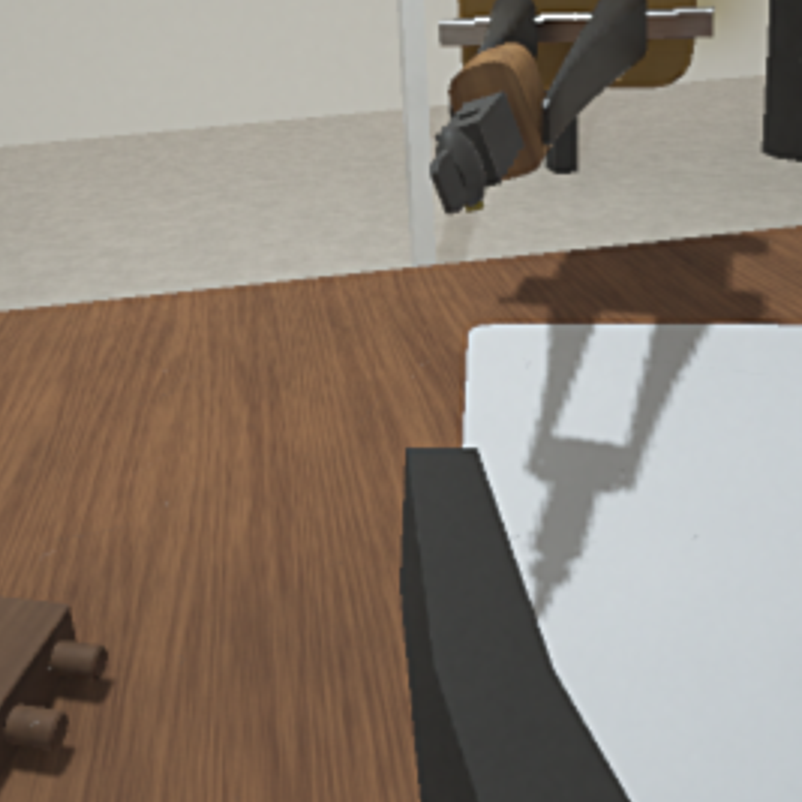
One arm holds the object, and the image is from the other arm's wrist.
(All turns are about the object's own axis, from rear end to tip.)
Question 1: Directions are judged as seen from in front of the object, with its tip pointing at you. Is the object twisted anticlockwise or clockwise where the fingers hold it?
Anticlockwise
